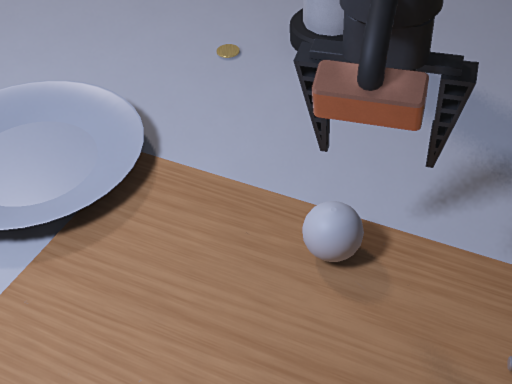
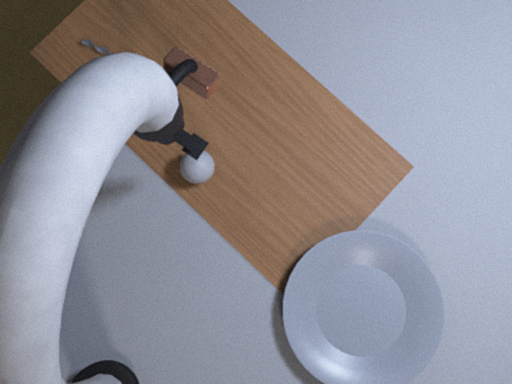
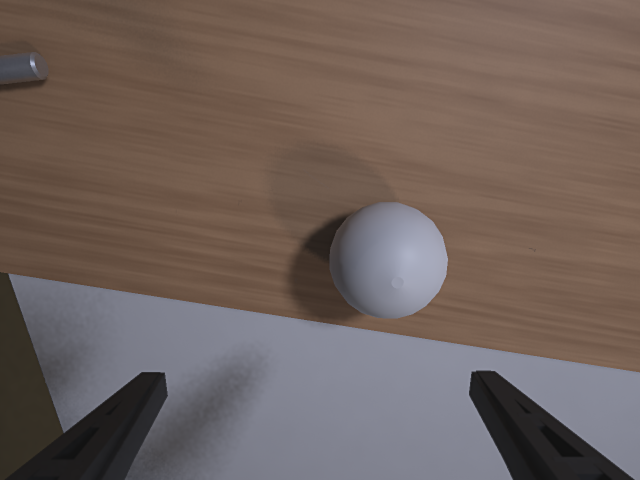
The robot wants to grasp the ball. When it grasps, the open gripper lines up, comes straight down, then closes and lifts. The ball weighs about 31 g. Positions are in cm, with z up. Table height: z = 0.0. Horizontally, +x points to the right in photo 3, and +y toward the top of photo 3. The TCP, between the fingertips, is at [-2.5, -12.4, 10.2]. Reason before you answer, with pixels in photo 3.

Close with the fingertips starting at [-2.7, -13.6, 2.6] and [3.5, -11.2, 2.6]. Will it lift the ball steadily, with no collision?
Open fingertips: [313, 292] and [474, 233]
Their height above the table: 2.6 cm
Way in: clear.
The fingers overlap it by 2.0 cm from their tips.
Width at the pads: 4.4 cm
Once gripped, the pads press on it about 10° from head-on.
Weight: about 31 g
Center of mass: [387, 260], 0.1 cm horizontally from the middle of where it's gripped
The pads can hold that.
Answer: Yes.
